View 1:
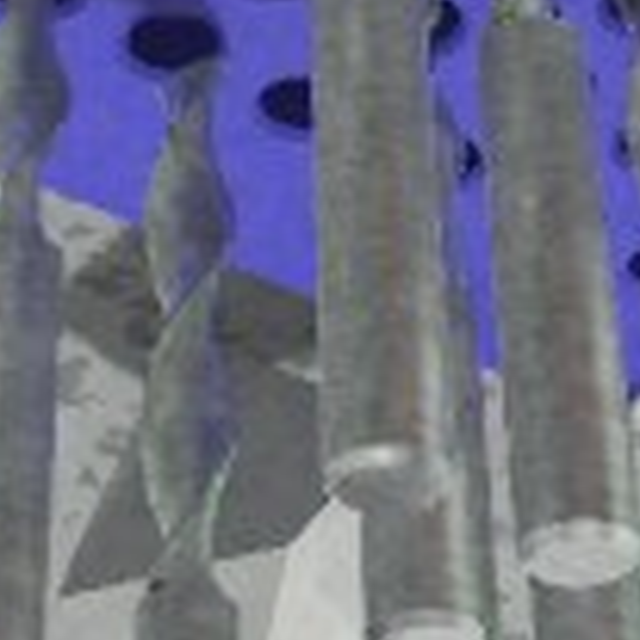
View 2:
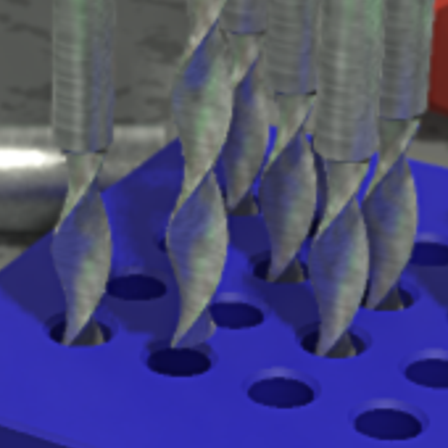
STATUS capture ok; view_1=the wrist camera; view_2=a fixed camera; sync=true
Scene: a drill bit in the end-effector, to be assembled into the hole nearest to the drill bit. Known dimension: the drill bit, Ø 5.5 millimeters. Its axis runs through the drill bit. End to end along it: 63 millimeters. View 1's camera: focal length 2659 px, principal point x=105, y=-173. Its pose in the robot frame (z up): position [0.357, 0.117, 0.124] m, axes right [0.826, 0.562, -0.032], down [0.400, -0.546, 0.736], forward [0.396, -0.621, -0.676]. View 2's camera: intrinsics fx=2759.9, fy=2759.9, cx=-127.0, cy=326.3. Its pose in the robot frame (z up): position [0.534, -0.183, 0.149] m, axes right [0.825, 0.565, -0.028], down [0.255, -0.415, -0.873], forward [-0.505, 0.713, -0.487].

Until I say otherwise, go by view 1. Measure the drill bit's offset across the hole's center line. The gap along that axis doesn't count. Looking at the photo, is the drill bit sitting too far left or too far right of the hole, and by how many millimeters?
Too far right, 1.2 mm
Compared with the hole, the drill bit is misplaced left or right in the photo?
Right
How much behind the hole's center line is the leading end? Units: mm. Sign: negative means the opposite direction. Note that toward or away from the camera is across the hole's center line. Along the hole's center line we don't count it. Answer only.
0.1
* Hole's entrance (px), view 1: x=173, y=49
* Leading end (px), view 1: x=193, y=78
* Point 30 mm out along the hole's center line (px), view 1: x=165, y=485
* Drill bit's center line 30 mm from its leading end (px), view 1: x=187, y=522
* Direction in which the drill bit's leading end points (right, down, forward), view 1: [0.03, -0.74, 0.68]
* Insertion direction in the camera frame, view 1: [0.03, -0.74, 0.68]
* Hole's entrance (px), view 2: x=178, y=357
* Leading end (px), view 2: x=193, y=336
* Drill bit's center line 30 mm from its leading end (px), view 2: x=203, y=30
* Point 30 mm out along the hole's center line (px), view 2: x=188, y=53
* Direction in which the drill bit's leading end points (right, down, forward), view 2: [0.03, 0.87, 0.49]
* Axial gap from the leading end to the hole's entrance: 2.1 mm
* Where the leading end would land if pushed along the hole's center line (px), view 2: x=192, y=357
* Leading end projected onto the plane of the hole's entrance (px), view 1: x=193, y=50
